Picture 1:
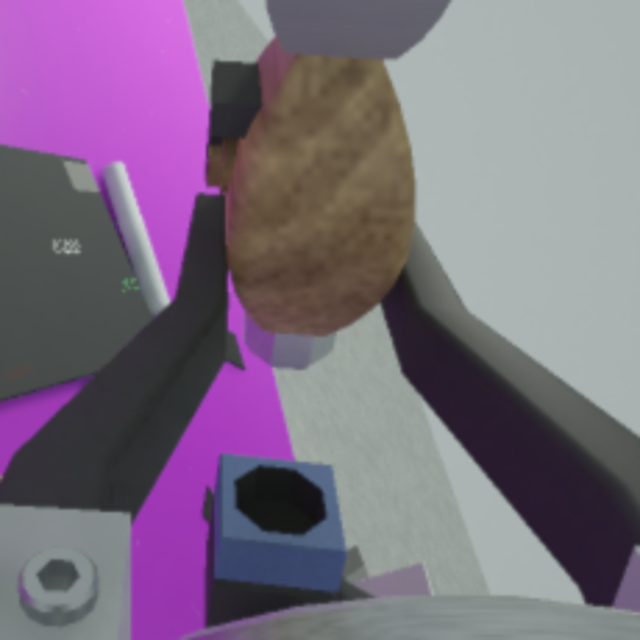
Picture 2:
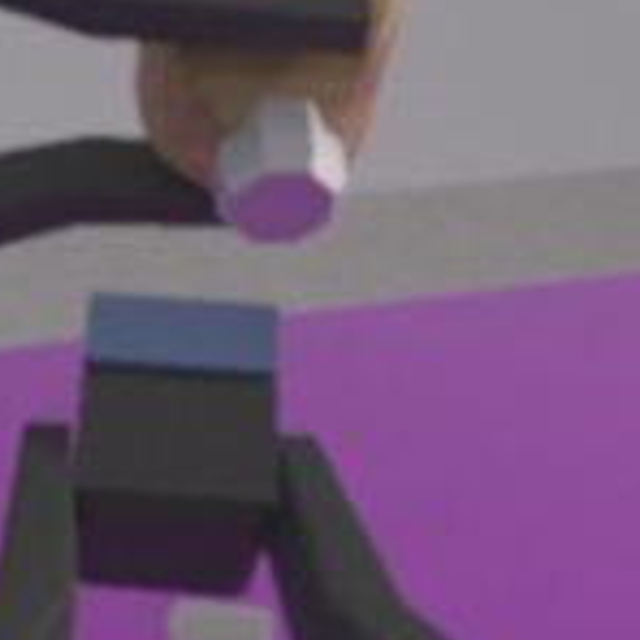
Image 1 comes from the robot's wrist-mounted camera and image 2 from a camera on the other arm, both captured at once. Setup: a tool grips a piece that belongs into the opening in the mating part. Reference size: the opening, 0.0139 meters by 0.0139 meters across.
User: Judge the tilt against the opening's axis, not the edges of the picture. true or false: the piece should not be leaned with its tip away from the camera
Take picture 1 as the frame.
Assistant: true
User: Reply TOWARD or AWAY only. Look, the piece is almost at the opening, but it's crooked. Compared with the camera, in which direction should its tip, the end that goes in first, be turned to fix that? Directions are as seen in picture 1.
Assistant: TOWARD
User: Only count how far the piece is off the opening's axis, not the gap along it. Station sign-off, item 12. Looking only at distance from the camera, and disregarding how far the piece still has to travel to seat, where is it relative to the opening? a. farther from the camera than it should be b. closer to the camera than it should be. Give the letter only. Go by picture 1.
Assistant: a
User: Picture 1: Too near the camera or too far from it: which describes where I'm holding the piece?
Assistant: Too far from it.
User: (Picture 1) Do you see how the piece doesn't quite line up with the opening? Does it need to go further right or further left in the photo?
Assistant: It needs to go further right.
